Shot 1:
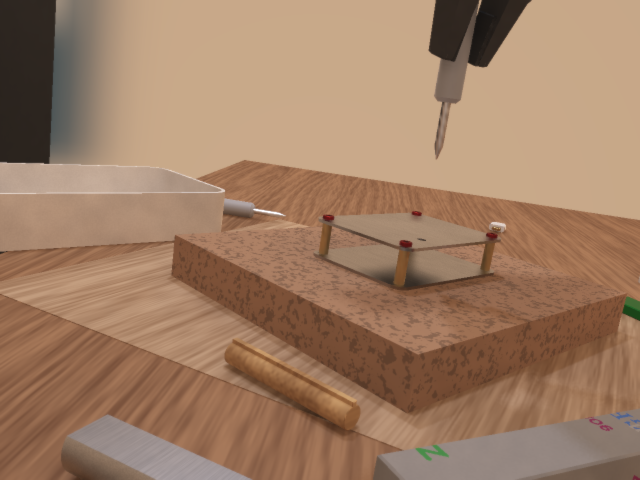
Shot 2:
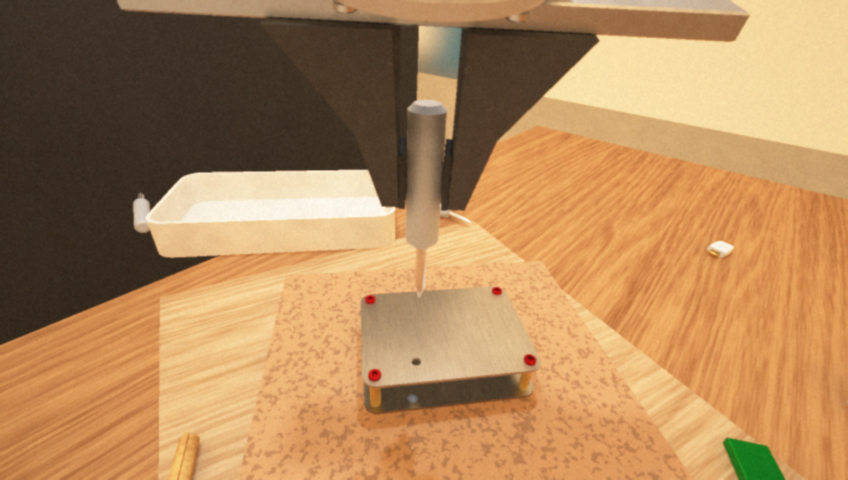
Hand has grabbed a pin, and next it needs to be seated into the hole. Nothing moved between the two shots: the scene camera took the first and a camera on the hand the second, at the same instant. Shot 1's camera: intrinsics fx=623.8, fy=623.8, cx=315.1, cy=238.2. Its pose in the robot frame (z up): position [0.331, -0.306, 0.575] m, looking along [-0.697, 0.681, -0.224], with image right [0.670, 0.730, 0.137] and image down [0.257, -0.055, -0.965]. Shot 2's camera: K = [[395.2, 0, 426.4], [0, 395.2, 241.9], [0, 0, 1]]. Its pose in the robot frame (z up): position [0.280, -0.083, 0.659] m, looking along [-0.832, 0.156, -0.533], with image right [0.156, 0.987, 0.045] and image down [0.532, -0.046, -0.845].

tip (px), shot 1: [436, 159]
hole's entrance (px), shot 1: [421, 239]
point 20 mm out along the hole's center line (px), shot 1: [429, 199]
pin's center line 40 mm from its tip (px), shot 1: [452, 72]
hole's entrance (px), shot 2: [416, 361]
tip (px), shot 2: [419, 297]
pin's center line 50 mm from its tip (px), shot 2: [424, 185]
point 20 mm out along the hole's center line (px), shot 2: [417, 330]
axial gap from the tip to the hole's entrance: 39.2 mm
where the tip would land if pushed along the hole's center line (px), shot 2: [416, 361]
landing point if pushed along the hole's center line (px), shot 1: [421, 239]
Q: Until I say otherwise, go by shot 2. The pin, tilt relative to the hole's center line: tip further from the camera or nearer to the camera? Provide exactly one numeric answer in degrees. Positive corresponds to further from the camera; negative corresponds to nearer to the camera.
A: 0
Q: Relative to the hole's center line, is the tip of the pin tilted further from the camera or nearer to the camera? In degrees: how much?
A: 0°
